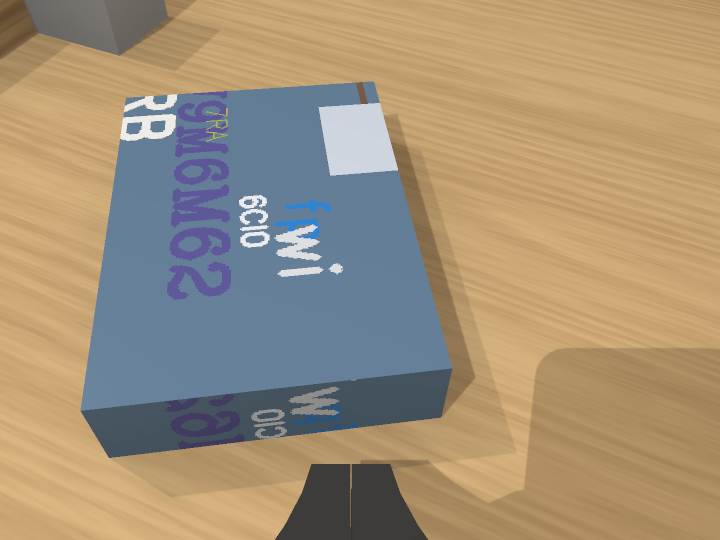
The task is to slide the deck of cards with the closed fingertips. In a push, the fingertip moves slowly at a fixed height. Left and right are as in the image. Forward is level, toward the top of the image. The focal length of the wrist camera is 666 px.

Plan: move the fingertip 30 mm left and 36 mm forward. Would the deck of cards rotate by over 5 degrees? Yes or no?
Yes
